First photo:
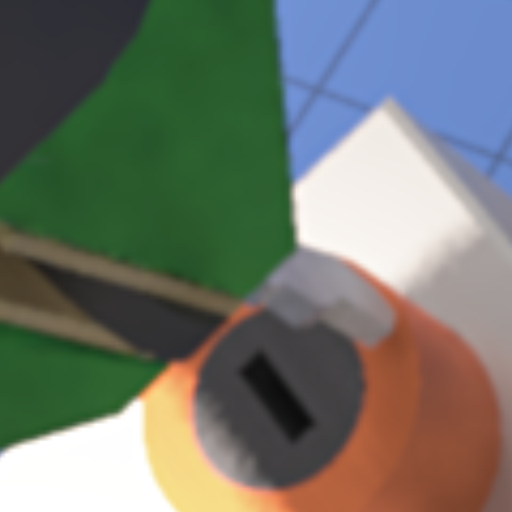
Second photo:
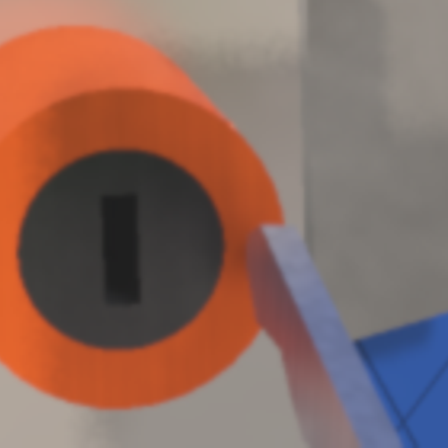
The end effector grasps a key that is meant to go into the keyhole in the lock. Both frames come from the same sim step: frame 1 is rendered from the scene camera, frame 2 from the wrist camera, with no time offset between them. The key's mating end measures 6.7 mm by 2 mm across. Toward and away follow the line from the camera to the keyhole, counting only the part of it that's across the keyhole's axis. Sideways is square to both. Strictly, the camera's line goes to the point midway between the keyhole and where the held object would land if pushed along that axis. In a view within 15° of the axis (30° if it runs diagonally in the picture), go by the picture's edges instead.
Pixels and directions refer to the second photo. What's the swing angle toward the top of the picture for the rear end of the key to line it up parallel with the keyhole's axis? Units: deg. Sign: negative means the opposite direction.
+8
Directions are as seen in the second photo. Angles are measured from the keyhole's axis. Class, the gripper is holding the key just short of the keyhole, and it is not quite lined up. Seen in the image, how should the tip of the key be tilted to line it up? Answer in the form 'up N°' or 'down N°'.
down 8°
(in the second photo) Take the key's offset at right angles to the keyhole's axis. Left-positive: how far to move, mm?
8.5 mm
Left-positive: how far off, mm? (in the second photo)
-8.5 mm
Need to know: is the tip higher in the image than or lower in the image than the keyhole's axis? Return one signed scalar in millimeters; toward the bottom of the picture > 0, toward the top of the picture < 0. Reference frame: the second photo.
-0.1
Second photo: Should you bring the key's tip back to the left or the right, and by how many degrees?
The left, 5°
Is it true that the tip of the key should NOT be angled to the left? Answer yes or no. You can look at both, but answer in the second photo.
no
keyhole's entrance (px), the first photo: x=277, y=397
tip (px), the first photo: x=374, y=310
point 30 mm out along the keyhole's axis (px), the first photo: x=42, y=255
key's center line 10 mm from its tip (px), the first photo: x=307, y=288
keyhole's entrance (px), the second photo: x=120, y=249
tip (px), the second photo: x=263, y=249
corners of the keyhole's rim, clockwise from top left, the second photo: x=100, y=195, x=136, y=193, x=140, y=303, x=104, y=306
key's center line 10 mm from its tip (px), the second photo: x=305, y=345
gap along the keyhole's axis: 0.4 mm
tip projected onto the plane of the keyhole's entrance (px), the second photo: x=261, y=247
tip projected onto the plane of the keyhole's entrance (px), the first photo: x=377, y=312
